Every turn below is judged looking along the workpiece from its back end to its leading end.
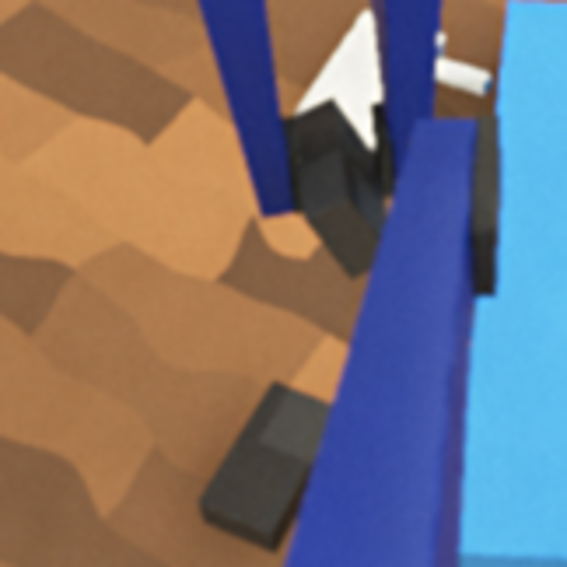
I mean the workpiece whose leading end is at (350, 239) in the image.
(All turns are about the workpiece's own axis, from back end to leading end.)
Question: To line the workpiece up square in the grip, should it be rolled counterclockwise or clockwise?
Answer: Counterclockwise
